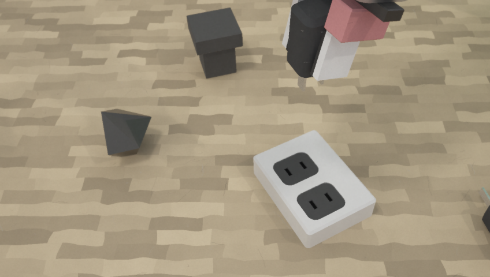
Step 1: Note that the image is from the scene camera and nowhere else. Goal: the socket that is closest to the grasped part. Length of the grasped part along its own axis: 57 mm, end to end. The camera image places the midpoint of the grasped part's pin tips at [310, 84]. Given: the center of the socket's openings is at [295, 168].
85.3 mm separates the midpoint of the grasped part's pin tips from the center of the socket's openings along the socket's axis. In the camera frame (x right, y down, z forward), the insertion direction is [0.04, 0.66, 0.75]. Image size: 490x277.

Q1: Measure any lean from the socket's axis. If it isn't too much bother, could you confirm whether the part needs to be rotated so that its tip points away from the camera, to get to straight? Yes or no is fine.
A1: No
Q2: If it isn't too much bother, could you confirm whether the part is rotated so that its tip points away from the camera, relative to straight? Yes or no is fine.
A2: Yes
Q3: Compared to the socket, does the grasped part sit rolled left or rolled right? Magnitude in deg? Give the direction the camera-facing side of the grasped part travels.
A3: 2° left
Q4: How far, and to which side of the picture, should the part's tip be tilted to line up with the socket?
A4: 2° to the right
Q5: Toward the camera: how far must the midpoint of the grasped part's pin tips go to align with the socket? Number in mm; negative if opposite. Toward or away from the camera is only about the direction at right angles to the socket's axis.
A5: -3
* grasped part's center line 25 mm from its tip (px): [315, 53]
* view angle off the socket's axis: 38°
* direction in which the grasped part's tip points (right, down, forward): [0.01, 0.61, 0.79]
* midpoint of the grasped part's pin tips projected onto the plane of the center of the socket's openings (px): [302, 171]
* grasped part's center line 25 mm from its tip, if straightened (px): [313, 51]
